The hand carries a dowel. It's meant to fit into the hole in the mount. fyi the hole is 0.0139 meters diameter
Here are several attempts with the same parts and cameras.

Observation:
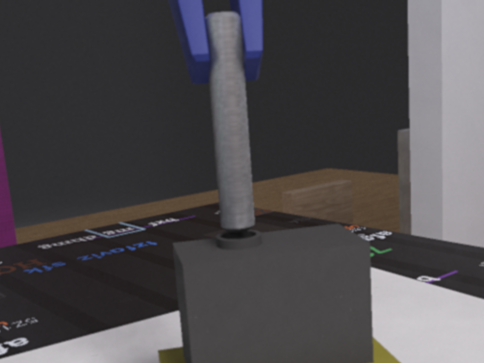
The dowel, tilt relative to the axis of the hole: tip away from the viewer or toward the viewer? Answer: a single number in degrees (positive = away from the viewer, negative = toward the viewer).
0
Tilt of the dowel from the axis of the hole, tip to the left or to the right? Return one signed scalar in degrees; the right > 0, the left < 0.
0
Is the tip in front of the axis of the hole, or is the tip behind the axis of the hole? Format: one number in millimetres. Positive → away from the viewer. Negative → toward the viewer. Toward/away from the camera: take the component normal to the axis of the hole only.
0.0
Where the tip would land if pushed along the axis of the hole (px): [238, 234]
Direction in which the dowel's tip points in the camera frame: [0.06, 0.97, 0.23]
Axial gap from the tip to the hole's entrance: 2.3 mm

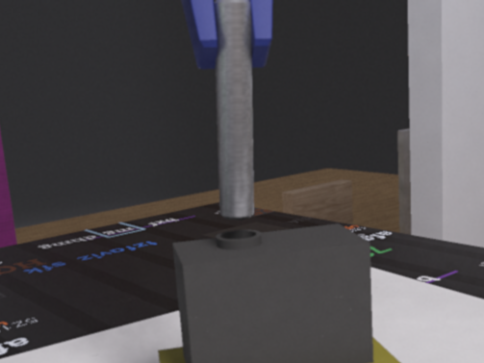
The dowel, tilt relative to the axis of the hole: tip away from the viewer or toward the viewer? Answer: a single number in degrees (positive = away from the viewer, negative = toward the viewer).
3
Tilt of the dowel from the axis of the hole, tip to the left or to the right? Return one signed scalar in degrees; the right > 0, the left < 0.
-3
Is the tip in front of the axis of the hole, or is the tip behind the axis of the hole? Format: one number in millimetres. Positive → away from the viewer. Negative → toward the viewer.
0.0
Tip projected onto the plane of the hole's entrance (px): [238, 234]
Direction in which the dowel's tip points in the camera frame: [0.01, 0.96, 0.28]
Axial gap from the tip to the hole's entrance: 7.1 mm

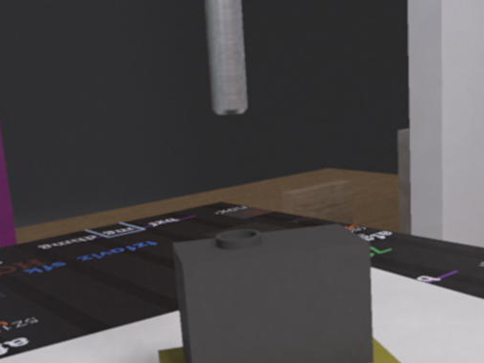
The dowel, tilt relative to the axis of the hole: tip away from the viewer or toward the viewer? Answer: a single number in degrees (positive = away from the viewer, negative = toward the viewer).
0
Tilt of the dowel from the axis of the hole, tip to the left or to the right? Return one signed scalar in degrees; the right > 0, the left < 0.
0
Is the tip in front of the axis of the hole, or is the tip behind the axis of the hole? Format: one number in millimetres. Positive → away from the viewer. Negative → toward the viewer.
-0.4
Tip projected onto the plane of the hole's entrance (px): [239, 235]
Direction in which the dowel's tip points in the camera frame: [0.05, 0.97, 0.22]
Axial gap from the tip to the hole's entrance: 46.2 mm
